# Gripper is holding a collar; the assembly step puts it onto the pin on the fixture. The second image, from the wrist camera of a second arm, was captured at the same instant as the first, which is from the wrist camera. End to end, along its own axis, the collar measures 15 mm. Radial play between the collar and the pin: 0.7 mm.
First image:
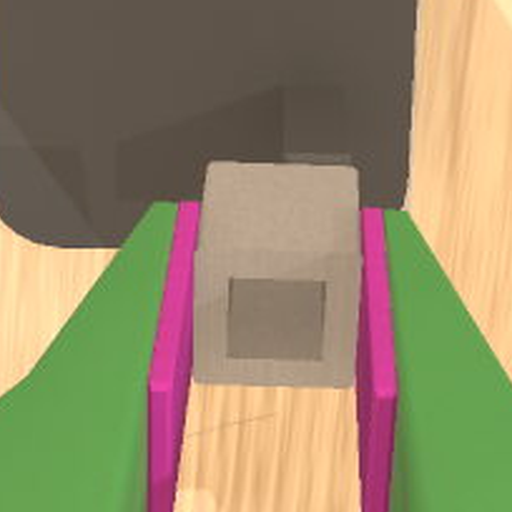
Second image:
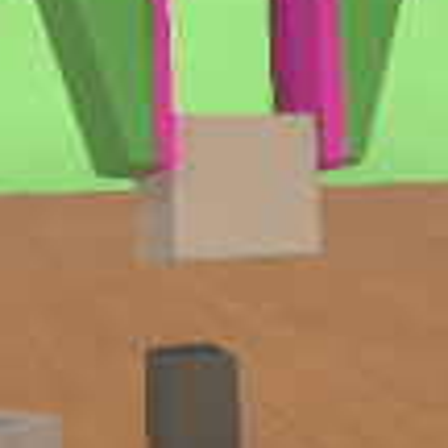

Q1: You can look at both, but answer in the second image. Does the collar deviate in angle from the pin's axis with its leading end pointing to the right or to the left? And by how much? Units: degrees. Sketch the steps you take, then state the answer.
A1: Leading end at (227, 259)
10 mm back along its center line: (223, 169)
If it were straight, that would be at (225, 169)
The difference has a component of 2.5 px to the left
At about 9.09 px/mm, that's 2.5 / 9.09 = 0.3 mm
Its tail end leans asin(0.3 / 10) = 2° that way, so its leading end points to the right
=> 2 degrees right
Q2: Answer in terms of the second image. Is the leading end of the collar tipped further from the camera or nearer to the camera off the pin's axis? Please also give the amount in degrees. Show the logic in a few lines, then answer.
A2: If it were straight, the collar would be seen about 83° from end-on
It's seen about 91° from end-on
Its tail end leans 91 - 83 = 8° further from the camera, so its leading end points nearer to the camera
=> 8 degrees nearer
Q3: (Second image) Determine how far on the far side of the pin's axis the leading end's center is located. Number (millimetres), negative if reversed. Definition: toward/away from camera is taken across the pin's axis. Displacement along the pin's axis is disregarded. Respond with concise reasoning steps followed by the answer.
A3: The second image: leading end at (227, 259), pin at (190, 349)
The first image: leading end at (280, 226), pin at (316, 188)
Let g be the gap along the axis, d the offset away from the second image's camera, and s the offset to the right in the second image
s ≈ 4.2 mm
In the second image it looks 9.8 mm out along the axis: 0.98 g + 0.17 d = 9.8
In the first image it looks 3.9 mm out along the axis: 0.45 g + 0.83 d - 0.34 s = 3.9
Solving: g = 9.8 mm, d = 1.1 mm
=> 1.1
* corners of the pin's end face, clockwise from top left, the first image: (288, 160), (346, 161), (344, 215), (286, 214)
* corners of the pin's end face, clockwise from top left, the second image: (151, 347), (211, 342), (231, 352), (169, 357)
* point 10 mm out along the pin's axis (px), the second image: (189, 259)
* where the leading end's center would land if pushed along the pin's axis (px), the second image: (228, 347)
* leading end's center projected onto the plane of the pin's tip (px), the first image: (280, 185)
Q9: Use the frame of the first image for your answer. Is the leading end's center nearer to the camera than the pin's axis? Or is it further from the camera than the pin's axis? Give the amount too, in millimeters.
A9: 0.5 mm nearer
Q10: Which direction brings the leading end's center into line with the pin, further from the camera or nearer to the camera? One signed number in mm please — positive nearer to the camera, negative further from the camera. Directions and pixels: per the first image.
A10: -0.5
